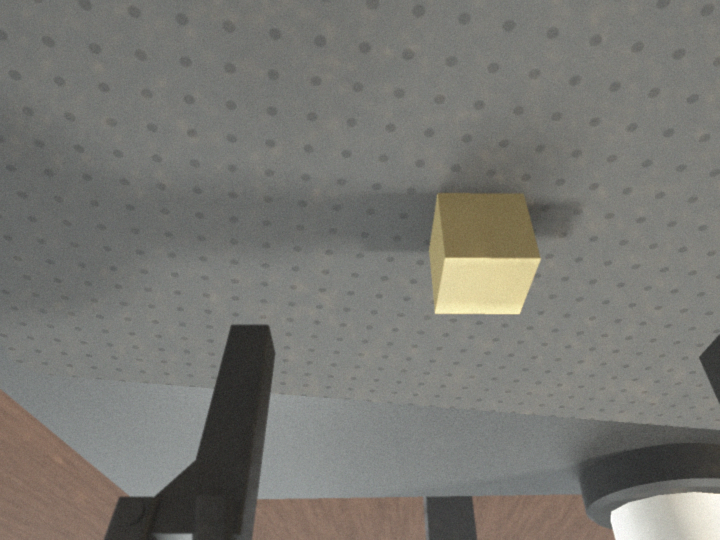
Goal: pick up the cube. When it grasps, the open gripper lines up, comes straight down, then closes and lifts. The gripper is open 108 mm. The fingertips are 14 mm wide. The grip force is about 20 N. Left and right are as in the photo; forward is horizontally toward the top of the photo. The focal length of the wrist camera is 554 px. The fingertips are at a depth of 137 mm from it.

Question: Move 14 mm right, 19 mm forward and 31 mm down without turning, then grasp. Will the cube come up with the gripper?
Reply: No

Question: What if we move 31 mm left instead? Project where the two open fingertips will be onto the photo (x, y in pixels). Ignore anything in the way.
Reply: [147, 339] and [584, 342]

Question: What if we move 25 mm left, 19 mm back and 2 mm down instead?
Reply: [192, 368] and [584, 372]
